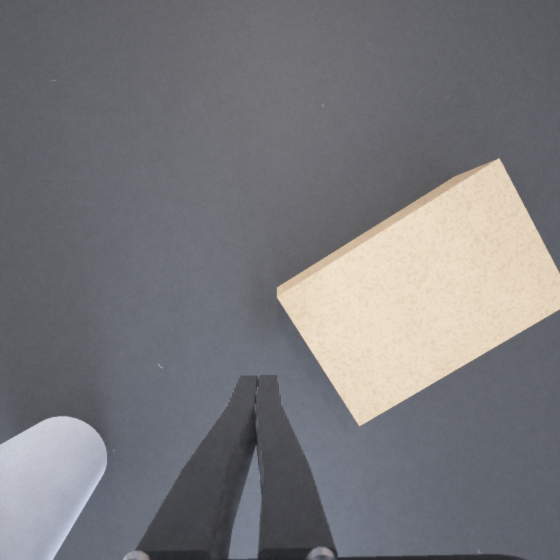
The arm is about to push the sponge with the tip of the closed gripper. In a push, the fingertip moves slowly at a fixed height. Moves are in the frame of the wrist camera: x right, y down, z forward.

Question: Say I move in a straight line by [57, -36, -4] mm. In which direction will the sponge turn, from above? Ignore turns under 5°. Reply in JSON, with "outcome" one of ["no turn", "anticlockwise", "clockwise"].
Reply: {"outcome": "no turn"}

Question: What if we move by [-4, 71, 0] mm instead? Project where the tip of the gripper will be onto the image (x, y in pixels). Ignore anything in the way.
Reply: [249, 549]

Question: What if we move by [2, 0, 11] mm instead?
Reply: [264, 386]

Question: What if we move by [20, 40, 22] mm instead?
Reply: [299, 453]
